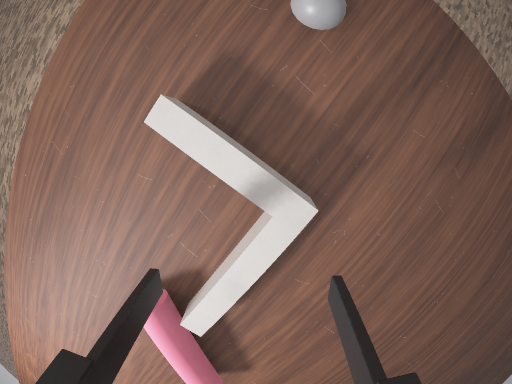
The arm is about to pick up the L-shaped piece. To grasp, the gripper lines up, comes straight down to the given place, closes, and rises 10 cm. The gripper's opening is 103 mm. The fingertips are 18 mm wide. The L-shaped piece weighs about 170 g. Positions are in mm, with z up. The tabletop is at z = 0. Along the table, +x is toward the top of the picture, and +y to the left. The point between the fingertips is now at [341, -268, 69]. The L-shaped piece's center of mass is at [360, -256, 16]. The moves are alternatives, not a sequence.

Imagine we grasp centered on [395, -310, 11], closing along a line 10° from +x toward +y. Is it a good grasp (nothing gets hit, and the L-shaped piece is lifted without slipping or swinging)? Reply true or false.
false

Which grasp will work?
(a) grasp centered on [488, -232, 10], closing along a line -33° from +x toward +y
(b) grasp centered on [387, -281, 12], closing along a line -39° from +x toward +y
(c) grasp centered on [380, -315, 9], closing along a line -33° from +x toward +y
(b)

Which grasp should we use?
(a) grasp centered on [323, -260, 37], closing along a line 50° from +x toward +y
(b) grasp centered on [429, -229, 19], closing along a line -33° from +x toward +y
(b)
